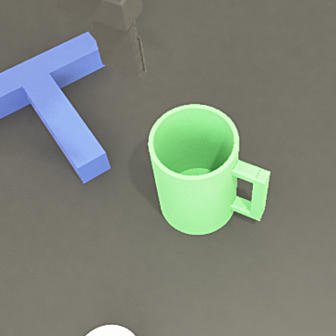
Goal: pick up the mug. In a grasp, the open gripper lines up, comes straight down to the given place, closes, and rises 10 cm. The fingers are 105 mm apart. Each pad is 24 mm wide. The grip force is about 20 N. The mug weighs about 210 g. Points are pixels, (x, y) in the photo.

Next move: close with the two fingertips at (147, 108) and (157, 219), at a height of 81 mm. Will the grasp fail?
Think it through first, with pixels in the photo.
Way in: clear.
The fingers overlap it by 20 mm from their tips.
They meet a corner or a slope.
That's too steep for friction to hold.
Answer: Yes
